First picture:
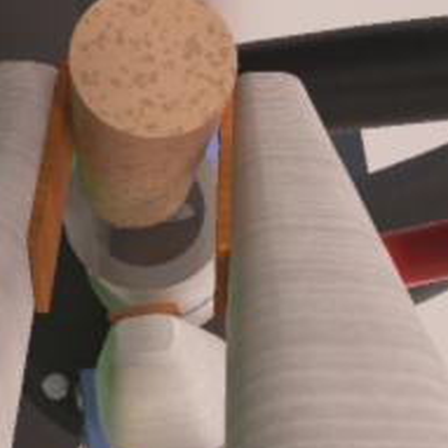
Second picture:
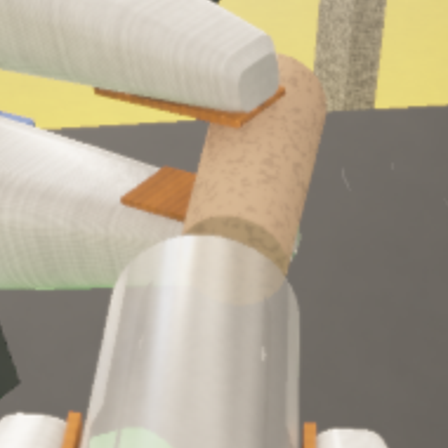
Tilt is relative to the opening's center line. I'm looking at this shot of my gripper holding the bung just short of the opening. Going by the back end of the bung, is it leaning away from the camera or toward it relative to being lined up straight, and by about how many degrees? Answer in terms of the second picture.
Toward the camera, 8°
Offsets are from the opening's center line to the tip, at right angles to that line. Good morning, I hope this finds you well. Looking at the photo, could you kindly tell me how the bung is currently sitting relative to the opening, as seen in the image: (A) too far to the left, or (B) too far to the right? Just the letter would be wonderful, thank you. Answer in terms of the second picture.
B
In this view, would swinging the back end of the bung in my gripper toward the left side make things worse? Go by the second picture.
No
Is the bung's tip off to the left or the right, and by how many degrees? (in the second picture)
The left, 6°
